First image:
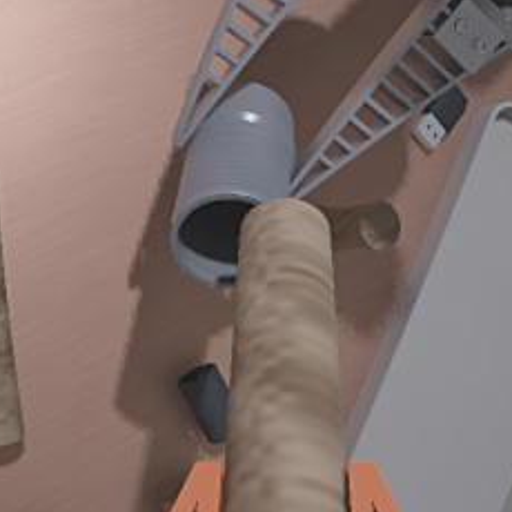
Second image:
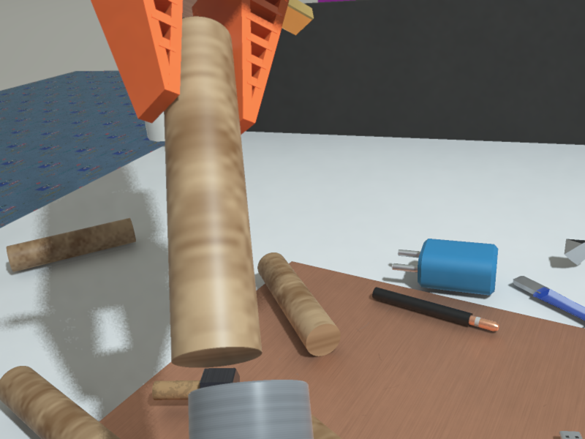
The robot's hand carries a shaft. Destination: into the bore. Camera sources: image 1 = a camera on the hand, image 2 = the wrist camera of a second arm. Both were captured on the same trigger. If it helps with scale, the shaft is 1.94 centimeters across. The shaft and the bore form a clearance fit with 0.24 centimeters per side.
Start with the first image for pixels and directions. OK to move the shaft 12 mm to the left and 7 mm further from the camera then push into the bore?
Not yet. Swing the shaft's tail end 3 degrees nearer to the camera, pivoting on its tip. Then make that move, and push it straight in.
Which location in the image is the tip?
(284, 234)
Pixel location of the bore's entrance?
(229, 243)
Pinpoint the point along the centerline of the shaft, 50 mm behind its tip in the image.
(284, 415)
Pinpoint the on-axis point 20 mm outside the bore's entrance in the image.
(224, 298)
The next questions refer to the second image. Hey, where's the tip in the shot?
(217, 357)
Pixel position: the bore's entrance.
(248, 388)
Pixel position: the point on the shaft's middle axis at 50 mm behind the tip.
(204, 159)
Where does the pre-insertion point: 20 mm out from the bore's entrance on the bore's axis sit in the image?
(243, 304)
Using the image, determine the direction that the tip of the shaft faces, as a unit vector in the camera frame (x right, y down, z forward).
[0.12, 0.90, -0.42]
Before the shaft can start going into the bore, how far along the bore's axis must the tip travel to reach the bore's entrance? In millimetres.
6 mm
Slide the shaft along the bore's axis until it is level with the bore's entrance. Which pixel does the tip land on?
(218, 384)
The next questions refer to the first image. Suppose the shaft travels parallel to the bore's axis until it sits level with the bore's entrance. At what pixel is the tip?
(284, 220)
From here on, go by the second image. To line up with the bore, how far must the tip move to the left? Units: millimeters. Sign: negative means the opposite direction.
-7
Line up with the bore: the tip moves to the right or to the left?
right
